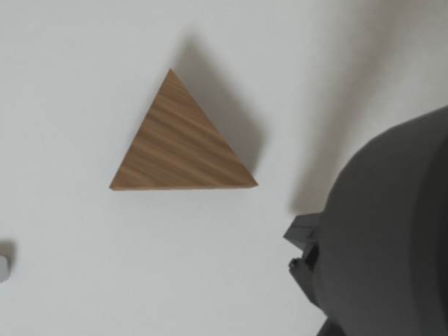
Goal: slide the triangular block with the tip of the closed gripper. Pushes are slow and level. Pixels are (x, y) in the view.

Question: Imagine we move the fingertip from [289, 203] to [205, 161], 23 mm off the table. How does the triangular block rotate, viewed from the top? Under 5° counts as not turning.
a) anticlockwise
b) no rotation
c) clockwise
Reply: b
